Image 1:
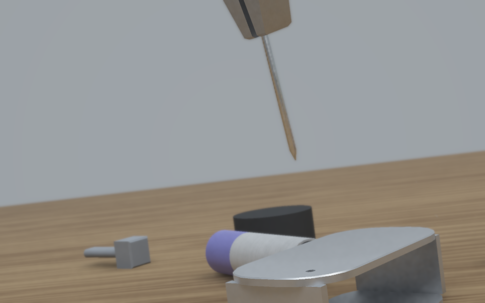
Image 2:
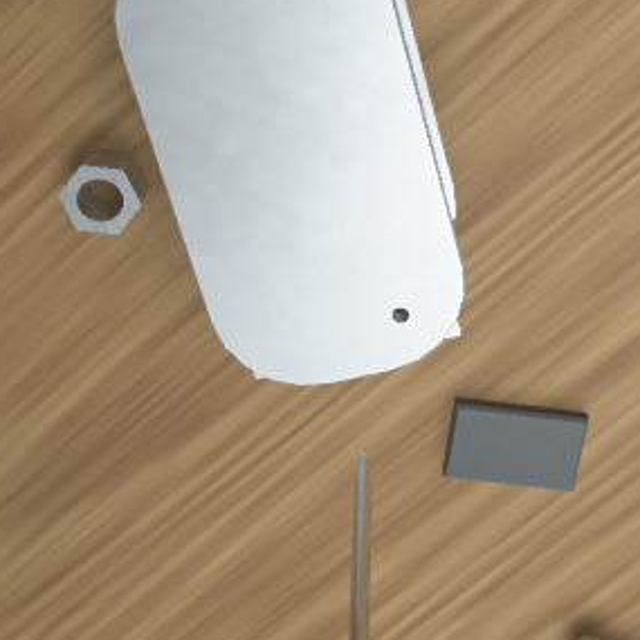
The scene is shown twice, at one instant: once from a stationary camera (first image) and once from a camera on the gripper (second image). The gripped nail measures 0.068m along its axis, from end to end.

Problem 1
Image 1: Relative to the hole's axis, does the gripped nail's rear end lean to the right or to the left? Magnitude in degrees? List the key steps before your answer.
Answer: Tip at (295, 160)
30 mm back along its center line: (271, 62)
If it were straight, that would be at (283, 60)
The difference has a component of 11.9 px to the left
At about 3.39 px/mm, that's 11.9 / 3.39 = 3.5 mm
Its rear end leans asin(3.5 / 30) = 7° that way, so its tip points to the right
Answer: Left, 7 degrees
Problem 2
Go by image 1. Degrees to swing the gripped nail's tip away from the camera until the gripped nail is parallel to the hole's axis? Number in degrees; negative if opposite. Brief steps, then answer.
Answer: If it were straight, the gripped nail would be seen about 87° from end-on
It's seen about 82° from end-on
Its rear end leans 87 - 82 = 5° nearer to the camera, so its tip points further from the camera
Answer: -5
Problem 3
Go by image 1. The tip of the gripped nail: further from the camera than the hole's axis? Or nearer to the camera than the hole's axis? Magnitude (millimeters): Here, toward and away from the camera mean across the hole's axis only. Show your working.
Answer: Image 1: tip at (295, 160), hole at (310, 270)
Image 2: tip at (364, 450), hole at (400, 315)
Let g be the gap along the axis, d the offset away from image 1's camera, and s the offset to the right in image 1
s ≈ -0.3 mm
In image 1 it looks 32.7 mm out along the axis: 0.98 g + 0.2 d = 32.7
In image 2 it looks -5.1 mm across the axis (right is positive): -0.74 d + 0.67 s = -5.1
Solving: g = 32.0 mm, d = 6.6 mm
Answer: Further, 6.6 mm
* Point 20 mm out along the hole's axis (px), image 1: (301, 202)
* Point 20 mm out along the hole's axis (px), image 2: (402, 407)
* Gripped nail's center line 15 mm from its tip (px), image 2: (360, 570)
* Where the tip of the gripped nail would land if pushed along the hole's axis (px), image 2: (368, 293)
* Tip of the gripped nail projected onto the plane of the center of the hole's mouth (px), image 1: (309, 266)
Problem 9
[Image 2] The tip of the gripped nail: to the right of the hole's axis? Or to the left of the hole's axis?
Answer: Left
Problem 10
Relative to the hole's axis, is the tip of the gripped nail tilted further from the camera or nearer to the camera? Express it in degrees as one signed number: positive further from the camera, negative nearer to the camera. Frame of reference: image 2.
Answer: -8
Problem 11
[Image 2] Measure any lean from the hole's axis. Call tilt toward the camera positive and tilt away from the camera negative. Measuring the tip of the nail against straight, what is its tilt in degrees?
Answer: +8°
